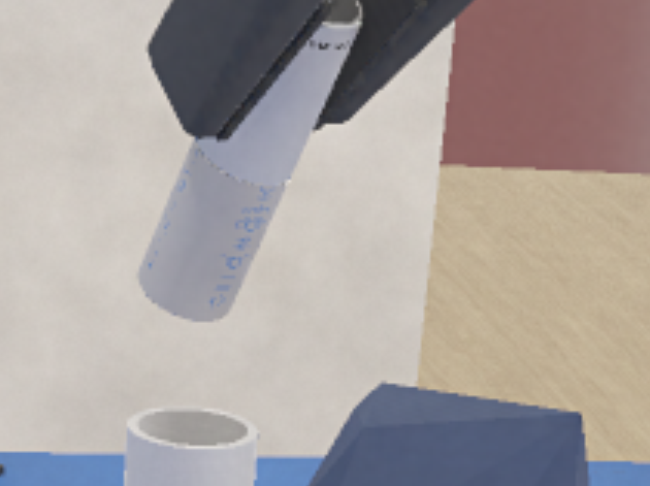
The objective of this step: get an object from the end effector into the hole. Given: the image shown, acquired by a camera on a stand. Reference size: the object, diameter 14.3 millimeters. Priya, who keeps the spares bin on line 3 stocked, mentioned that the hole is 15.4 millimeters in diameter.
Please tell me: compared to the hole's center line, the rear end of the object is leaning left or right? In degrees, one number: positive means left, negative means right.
-16.8
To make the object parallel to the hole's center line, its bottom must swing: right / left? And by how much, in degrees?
Right, 16.8 degrees
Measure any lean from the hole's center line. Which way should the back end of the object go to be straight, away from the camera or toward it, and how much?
Away from the camera, 19.8 degrees.
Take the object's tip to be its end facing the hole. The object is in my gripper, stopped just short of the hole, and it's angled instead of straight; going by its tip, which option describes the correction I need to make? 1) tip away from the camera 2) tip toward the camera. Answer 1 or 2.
2
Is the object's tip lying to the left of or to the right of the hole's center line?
Left
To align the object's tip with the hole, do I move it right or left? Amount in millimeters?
Right, 2.4 mm
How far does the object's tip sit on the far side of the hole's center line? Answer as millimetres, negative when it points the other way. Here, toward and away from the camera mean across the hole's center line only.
19.4
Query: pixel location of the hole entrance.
(192, 427)
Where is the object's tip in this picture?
(184, 291)
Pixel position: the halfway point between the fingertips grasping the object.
(244, 90)
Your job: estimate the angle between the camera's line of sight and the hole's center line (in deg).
71.6 degrees
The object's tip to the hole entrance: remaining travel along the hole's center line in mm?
13.9 mm
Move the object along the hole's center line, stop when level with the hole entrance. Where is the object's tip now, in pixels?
(178, 384)
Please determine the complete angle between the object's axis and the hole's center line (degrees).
25.7 degrees
